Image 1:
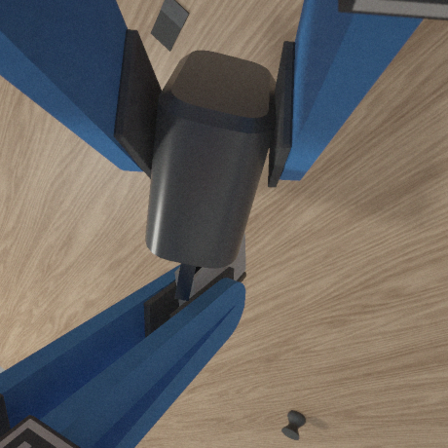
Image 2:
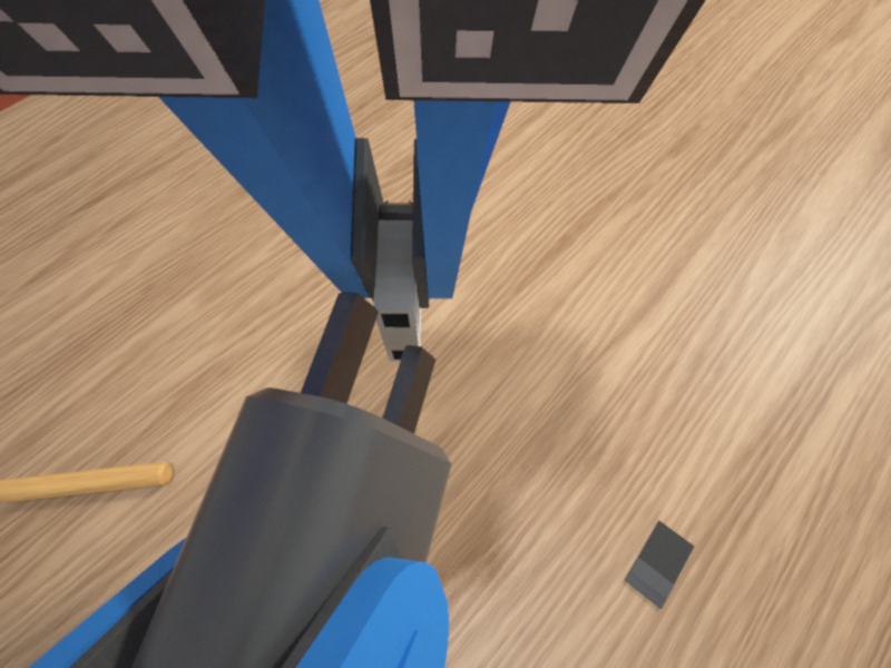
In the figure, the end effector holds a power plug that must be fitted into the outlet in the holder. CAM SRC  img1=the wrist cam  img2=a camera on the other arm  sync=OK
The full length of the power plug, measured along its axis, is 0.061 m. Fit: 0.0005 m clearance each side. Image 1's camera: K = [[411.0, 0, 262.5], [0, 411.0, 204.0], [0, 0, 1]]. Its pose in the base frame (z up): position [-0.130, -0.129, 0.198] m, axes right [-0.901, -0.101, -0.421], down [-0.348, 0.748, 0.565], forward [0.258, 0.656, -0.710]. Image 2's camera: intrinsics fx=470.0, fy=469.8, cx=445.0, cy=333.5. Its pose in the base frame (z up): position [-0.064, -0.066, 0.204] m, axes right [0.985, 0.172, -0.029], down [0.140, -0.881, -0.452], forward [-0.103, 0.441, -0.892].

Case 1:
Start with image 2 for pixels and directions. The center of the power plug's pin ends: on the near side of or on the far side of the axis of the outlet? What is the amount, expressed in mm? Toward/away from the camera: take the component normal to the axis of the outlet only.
Near side, 12.4 mm
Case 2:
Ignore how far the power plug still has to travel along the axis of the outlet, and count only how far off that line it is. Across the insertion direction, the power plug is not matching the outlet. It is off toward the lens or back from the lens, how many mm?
Toward the lens, 12.4 mm.
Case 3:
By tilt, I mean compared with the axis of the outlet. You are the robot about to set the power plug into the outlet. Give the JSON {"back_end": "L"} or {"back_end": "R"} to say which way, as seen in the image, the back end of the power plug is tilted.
{"back_end": "L"}
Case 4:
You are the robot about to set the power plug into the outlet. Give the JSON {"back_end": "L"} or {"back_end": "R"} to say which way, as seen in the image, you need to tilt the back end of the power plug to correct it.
{"back_end": "R"}
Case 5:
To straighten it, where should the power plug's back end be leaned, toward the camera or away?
It should be leaned toward the camera.
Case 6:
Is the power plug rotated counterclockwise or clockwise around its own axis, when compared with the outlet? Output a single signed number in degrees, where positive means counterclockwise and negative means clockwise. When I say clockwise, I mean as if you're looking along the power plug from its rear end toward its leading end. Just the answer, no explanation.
26.9
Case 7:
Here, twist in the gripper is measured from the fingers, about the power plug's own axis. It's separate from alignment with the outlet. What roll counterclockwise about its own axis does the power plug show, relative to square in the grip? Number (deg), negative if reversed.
-2.1
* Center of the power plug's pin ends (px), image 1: (189, 265)
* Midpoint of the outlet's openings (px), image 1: (212, 248)
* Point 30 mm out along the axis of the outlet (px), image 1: (206, 168)
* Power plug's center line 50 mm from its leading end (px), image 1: (217, 122)
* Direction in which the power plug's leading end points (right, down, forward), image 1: [-0.24, 0.77, 0.59]
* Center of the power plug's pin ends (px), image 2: (393, 328)
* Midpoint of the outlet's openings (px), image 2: (400, 339)
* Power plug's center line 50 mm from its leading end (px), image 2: (293, 630)
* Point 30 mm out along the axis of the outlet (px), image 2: (395, 489)
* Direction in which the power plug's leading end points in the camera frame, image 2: [0.26, -0.91, 0.32]
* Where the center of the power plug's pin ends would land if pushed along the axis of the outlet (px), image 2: (394, 317)
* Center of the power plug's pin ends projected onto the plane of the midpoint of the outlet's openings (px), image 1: (190, 270)
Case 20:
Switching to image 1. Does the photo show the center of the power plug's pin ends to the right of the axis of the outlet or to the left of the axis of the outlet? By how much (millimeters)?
Left, 7.6 mm
